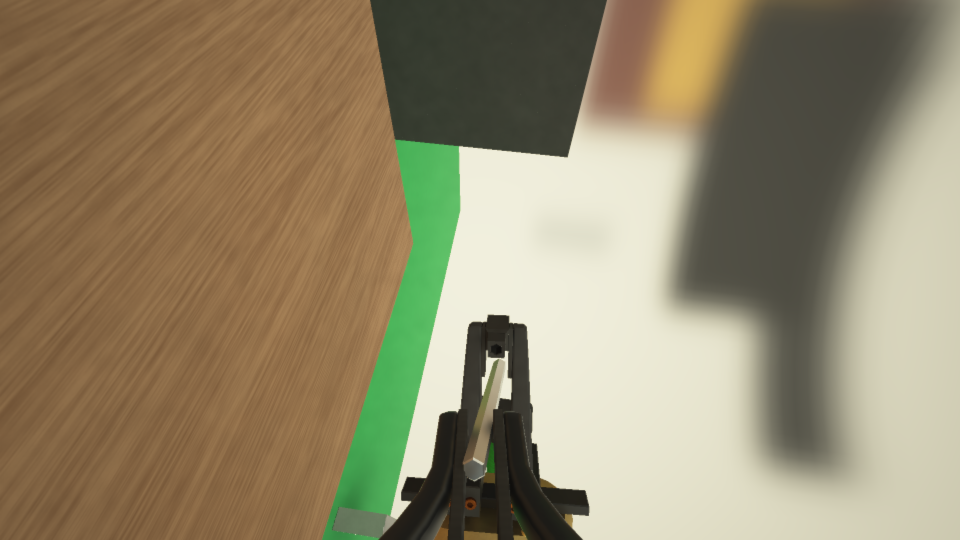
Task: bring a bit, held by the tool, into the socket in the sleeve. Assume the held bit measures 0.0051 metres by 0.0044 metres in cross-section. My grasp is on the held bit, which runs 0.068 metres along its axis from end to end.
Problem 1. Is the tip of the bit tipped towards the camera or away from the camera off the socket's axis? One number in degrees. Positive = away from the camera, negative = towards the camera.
16.6
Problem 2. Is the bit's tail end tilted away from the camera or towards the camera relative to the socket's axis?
Towards
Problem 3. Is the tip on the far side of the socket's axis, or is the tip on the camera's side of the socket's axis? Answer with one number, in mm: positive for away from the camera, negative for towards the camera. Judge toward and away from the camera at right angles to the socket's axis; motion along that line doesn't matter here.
-12
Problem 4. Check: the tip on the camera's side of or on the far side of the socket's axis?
Camera's side
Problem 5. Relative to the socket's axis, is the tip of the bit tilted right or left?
Right
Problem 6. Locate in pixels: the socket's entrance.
(496,349)
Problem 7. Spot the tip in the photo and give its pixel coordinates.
(499,364)
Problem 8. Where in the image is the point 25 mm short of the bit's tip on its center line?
(493,390)
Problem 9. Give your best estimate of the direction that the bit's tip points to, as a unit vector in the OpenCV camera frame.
[0.13, -0.07, 0.99]
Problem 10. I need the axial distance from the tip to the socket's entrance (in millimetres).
29
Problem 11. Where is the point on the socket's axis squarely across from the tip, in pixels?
(492,390)
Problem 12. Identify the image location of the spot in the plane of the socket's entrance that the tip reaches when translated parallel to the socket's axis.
(502,326)
